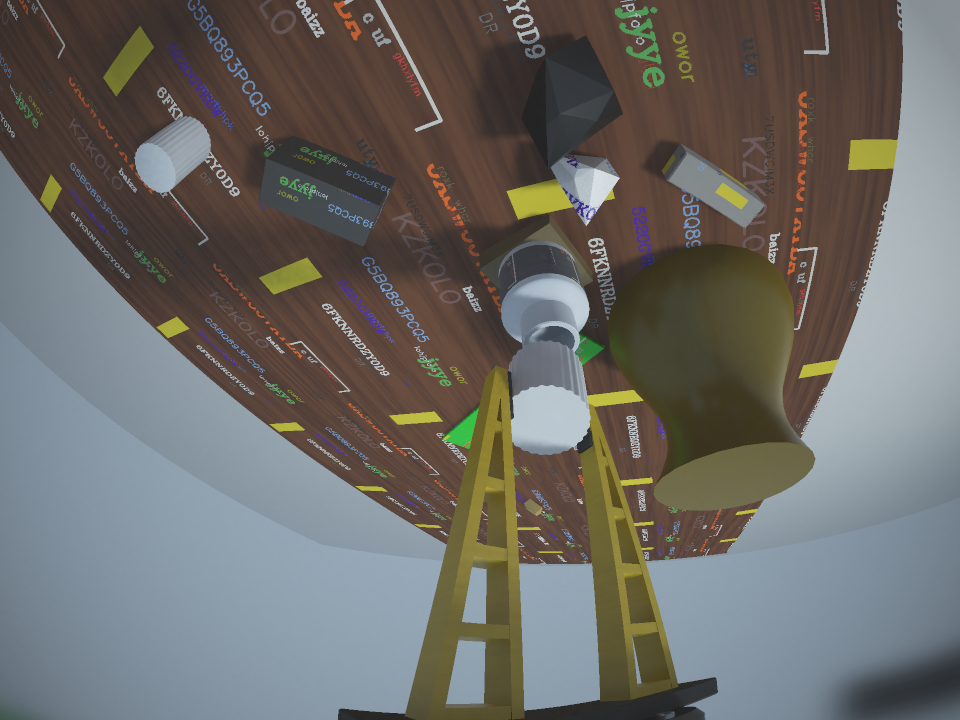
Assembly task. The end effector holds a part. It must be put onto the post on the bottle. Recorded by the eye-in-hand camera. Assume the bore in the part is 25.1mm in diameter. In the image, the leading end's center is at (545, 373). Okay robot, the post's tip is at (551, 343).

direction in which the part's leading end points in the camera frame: [0.14, -0.50, 0.86]
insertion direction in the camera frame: [0.01, -0.72, 0.69]
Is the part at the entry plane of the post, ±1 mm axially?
no
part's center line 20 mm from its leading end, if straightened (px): (551, 415)
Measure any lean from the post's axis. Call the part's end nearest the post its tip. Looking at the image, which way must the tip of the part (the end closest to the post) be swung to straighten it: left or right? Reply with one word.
left
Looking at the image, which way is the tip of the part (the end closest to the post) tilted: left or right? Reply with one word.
right
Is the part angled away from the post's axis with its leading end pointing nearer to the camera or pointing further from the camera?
further
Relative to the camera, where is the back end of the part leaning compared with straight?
Toward the camera
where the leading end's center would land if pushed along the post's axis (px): (542, 352)
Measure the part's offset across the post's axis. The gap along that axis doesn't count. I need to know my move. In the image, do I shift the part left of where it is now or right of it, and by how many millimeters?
Right of it, 4.2 mm
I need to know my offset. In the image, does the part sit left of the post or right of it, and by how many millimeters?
Left of it, 4.2 mm
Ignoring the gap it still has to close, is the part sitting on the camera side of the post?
No
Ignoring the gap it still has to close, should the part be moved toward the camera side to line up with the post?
Yes
